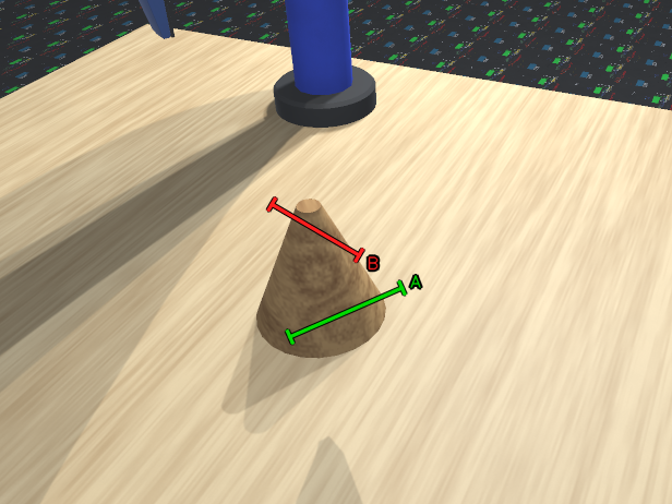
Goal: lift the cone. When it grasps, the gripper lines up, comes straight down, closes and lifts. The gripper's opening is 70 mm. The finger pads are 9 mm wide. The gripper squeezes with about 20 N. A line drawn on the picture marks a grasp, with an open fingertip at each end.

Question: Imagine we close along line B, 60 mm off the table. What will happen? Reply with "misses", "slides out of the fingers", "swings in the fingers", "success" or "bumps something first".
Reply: success
